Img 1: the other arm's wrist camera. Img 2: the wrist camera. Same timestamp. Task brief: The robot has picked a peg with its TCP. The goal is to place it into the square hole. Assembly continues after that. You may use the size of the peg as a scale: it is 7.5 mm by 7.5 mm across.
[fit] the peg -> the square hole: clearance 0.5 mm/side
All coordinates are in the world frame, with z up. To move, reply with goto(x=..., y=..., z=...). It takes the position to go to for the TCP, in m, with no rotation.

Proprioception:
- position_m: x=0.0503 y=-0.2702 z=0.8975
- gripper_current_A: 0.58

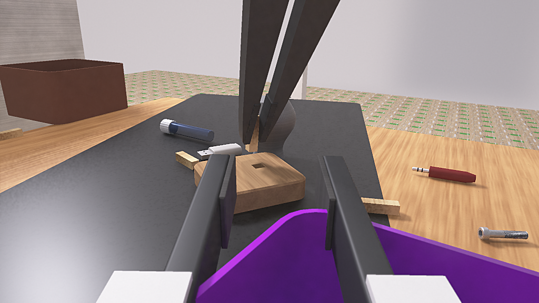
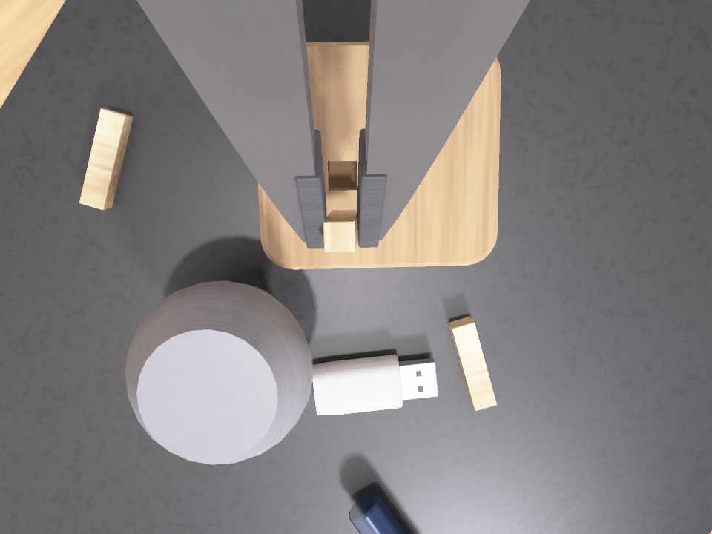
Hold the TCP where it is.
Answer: goto(x=0.0503, y=-0.2702, z=0.8975)
